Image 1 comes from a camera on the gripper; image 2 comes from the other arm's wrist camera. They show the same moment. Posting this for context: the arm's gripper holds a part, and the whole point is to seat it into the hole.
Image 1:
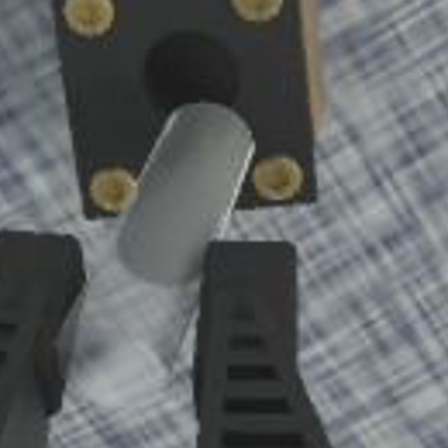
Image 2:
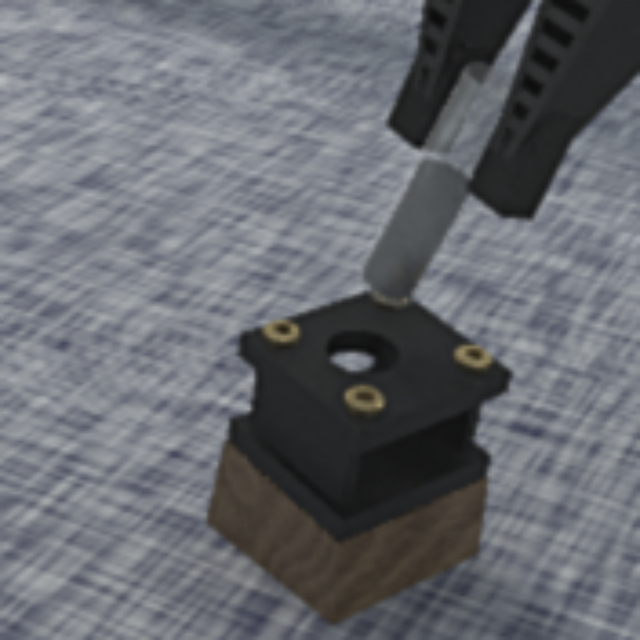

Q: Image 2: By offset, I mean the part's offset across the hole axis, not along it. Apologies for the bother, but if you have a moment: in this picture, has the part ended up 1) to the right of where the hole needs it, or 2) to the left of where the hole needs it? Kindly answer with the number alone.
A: 1
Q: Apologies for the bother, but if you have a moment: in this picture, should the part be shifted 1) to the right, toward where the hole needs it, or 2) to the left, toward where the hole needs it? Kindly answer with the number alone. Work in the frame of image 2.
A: 2
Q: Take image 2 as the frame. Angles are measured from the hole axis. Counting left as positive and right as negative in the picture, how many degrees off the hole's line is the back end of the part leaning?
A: -16°
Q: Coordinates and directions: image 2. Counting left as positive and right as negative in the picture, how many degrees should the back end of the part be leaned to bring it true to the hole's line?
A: 16°
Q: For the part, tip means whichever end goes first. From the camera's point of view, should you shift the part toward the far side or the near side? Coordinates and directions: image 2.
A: The near side
